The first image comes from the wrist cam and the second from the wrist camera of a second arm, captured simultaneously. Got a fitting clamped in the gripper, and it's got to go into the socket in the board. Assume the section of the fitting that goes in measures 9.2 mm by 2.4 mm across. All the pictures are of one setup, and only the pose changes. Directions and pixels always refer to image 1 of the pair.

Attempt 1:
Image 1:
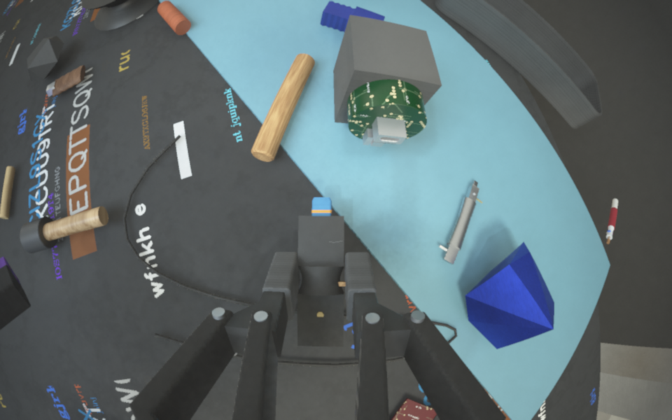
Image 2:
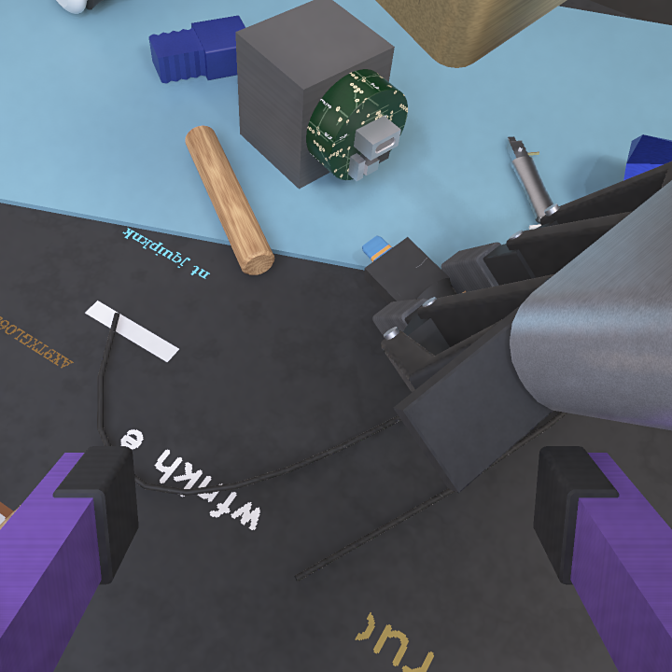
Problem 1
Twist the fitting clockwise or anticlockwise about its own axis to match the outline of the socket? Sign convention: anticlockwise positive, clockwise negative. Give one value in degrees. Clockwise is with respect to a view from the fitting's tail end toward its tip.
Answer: -10

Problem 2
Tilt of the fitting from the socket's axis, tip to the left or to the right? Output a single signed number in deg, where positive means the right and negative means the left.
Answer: 2
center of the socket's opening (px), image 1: (390, 139)
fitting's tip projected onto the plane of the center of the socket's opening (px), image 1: (321, 141)

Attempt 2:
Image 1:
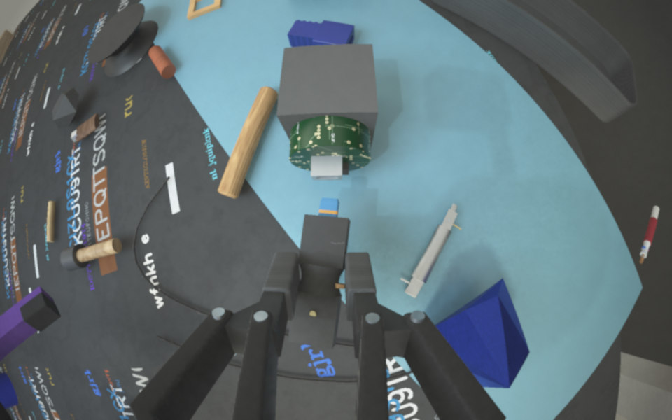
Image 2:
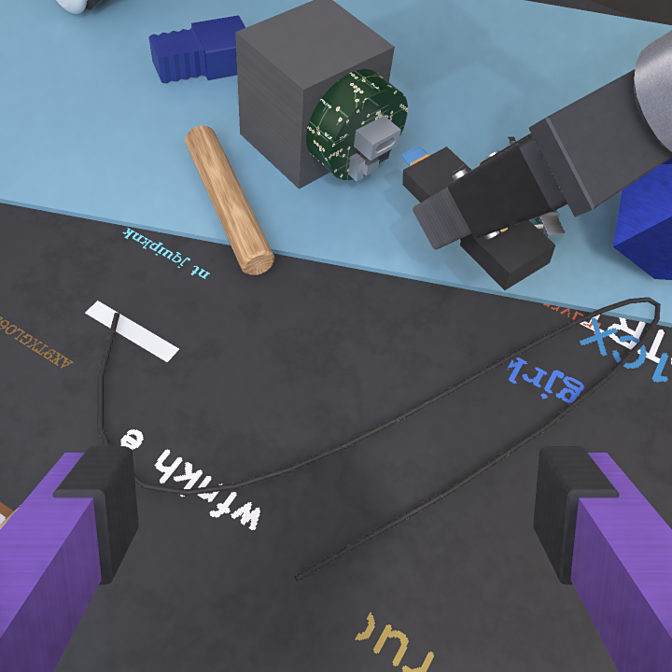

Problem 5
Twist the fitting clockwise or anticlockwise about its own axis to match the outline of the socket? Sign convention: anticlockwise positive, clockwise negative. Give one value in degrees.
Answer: -7

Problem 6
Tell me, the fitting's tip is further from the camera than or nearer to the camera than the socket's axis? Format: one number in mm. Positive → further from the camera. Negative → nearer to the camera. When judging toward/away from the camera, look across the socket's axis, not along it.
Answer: -4

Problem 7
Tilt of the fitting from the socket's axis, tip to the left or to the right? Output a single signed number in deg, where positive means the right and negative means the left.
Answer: 7
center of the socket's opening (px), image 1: (327, 177)
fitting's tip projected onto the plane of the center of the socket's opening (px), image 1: (330, 175)

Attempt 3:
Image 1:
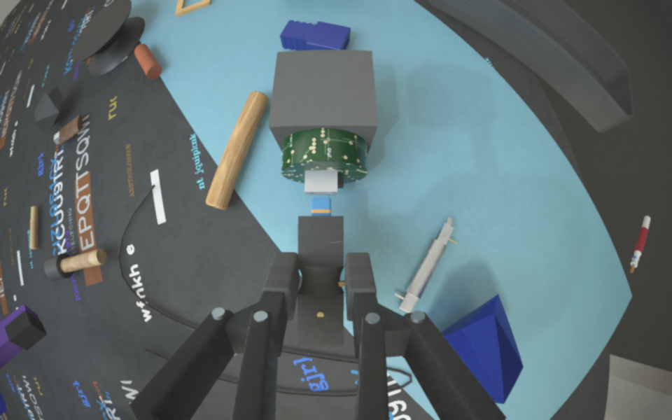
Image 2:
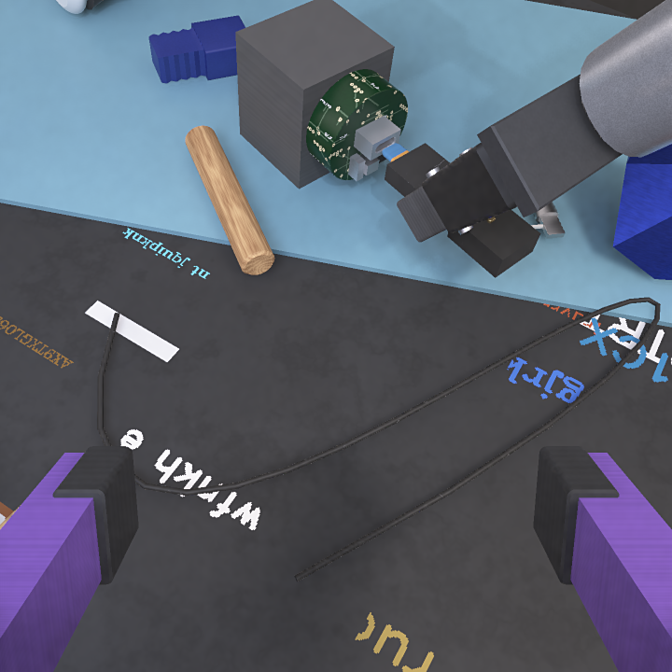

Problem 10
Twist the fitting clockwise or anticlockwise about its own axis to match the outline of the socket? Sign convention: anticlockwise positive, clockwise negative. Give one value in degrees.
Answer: 0

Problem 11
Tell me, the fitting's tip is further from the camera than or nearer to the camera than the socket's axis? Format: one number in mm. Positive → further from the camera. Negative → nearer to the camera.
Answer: 0

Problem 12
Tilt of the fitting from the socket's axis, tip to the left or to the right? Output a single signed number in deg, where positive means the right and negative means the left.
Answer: 0
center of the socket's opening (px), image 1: (321, 193)
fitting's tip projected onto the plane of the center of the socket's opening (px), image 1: (321, 193)

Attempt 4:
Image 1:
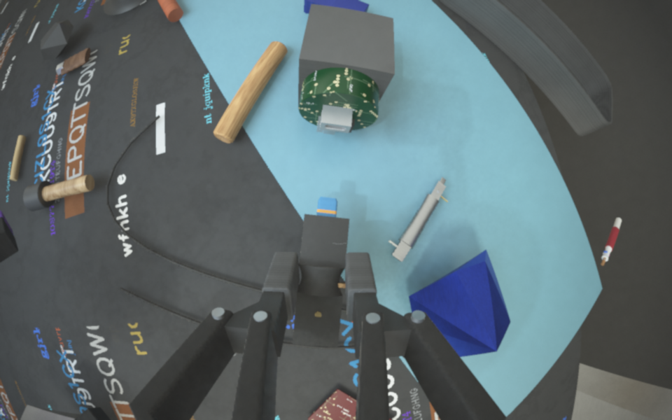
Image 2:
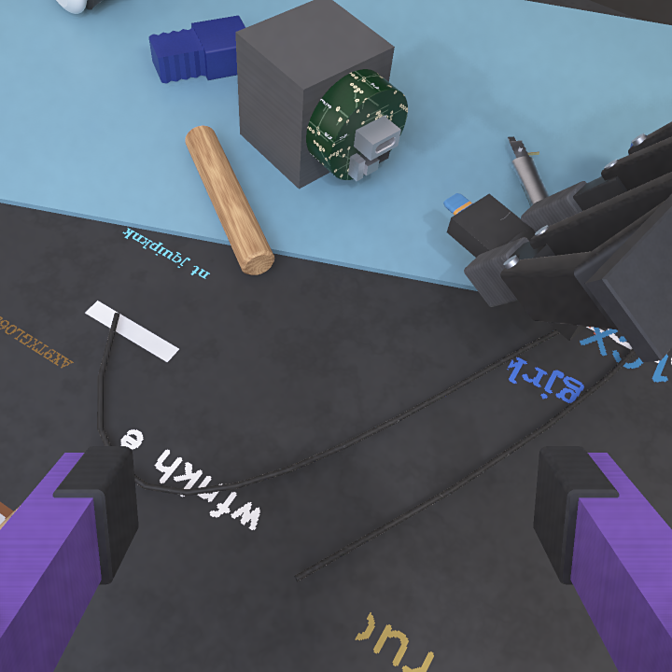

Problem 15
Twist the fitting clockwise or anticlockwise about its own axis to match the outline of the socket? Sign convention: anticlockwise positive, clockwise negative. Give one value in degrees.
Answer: 0

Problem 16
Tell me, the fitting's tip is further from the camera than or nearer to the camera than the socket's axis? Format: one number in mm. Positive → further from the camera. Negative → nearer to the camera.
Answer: 0

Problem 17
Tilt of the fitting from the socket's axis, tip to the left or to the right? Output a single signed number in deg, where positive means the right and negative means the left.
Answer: 0
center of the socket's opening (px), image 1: (335, 127)
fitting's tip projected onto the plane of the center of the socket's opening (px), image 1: (335, 127)
